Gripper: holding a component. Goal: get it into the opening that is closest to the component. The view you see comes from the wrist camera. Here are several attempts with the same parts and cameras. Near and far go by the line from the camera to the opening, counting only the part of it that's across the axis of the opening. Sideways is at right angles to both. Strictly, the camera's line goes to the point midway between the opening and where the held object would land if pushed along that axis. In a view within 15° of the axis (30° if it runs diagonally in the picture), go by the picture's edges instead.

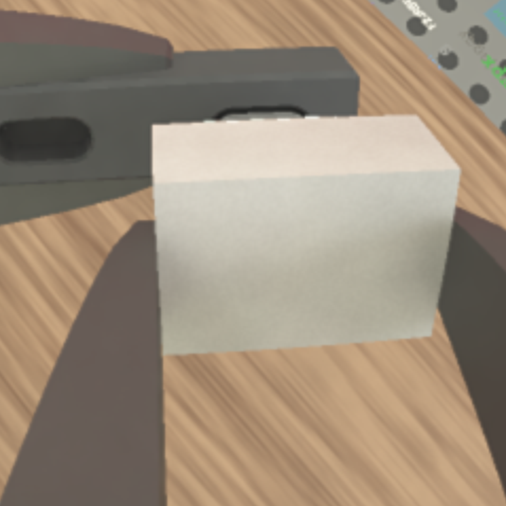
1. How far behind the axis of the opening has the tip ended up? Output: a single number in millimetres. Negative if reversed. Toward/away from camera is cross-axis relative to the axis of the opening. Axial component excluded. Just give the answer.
0.0

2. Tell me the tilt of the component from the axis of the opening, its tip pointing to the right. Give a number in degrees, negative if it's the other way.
0
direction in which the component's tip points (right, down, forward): [0.00, -0.49, 0.87]

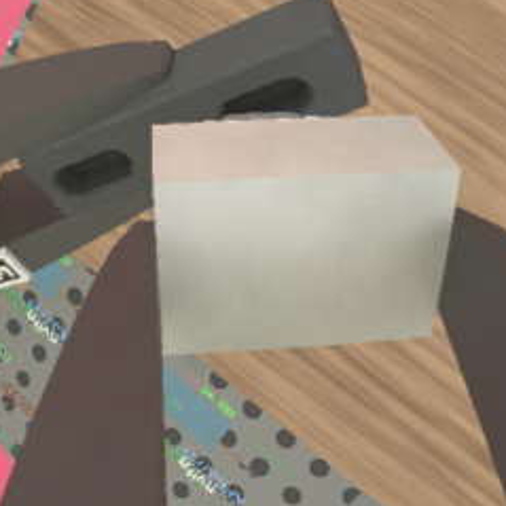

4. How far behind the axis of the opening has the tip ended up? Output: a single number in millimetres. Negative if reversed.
-1.3

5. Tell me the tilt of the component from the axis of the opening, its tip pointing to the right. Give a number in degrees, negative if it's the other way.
-7
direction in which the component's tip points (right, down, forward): [0.00, -0.49, 0.87]

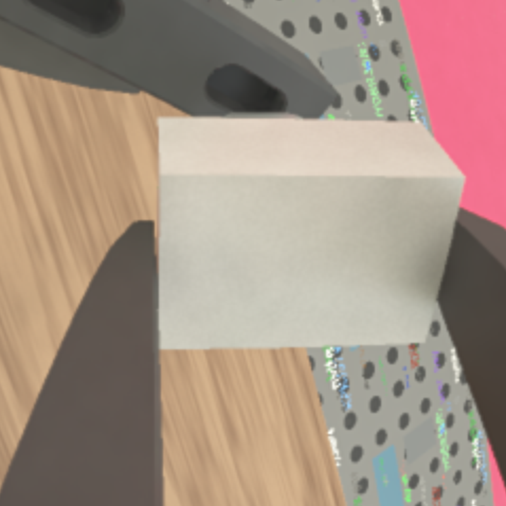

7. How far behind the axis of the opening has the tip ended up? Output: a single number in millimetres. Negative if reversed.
0.8

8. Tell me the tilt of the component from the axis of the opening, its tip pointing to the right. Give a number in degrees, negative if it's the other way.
6
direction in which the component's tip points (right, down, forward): [0.00, -0.49, 0.87]

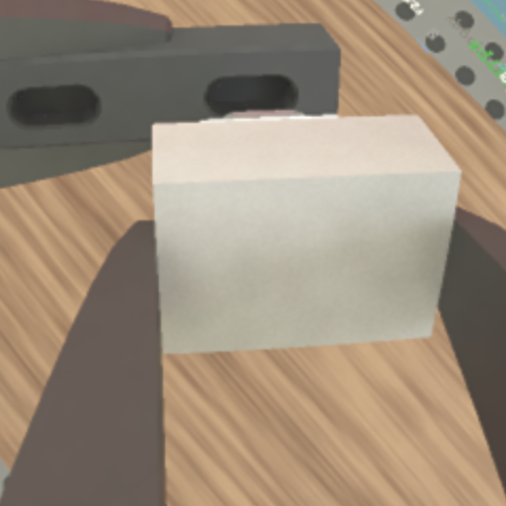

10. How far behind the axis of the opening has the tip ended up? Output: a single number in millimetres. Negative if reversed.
-0.5

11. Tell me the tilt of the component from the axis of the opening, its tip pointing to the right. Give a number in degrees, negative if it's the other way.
0
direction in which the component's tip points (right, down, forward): [0.01, -0.50, 0.87]
